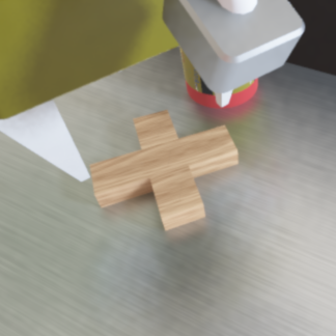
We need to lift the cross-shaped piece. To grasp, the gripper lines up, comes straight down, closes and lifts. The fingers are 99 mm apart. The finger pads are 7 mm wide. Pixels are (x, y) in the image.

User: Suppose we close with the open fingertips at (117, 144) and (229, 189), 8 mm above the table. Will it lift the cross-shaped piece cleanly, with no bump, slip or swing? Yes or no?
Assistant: Yes
